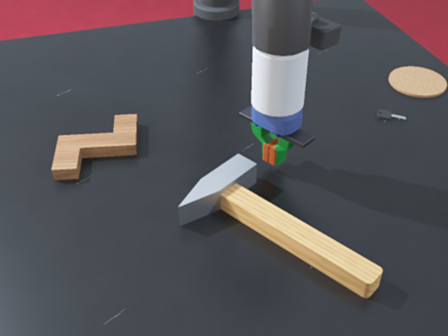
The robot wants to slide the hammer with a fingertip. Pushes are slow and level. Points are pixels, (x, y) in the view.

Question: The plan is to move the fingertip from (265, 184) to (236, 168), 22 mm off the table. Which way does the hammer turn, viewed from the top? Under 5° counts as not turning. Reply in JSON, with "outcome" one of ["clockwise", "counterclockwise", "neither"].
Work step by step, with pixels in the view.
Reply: In the view, it goes mostly left.
The center of mass is at (228, 191). Projected to the push's height, it's at (228, 186).
The push's line passes above the center of mass.
Pushing left, above the center of mass, turns it counterclockwise.
Answer: {"outcome": "counterclockwise"}
